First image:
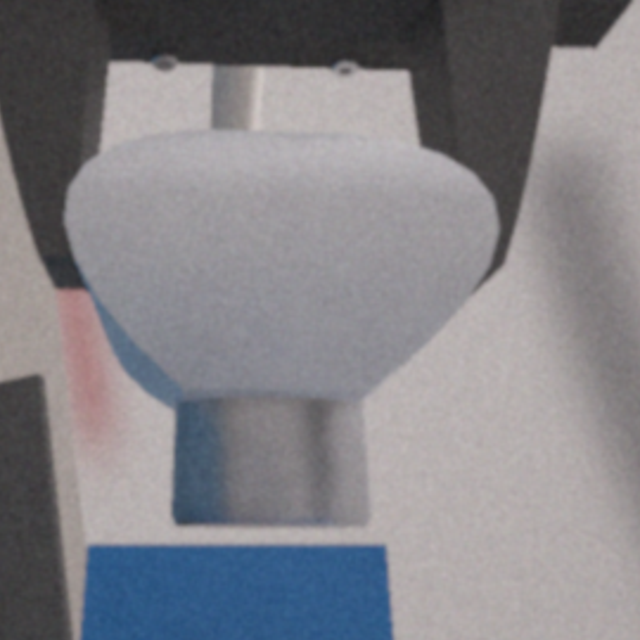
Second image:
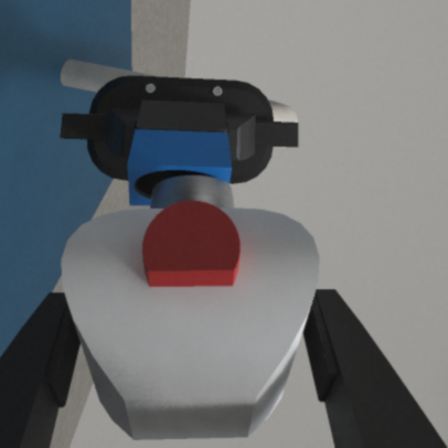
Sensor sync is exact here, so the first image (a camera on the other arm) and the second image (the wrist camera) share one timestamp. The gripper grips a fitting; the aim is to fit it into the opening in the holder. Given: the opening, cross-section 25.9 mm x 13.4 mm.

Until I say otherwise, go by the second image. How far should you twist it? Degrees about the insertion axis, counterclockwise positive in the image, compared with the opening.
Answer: -3

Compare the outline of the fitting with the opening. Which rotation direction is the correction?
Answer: Clockwise

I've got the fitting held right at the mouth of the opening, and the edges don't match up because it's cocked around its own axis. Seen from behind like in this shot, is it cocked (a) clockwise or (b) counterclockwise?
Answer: b

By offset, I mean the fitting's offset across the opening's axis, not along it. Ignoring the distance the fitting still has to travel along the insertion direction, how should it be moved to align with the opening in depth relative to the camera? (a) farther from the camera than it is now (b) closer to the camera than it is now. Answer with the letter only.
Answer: a

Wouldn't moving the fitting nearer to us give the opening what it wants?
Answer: No

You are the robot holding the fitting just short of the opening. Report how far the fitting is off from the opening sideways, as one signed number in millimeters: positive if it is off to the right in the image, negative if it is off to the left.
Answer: +4.1 mm
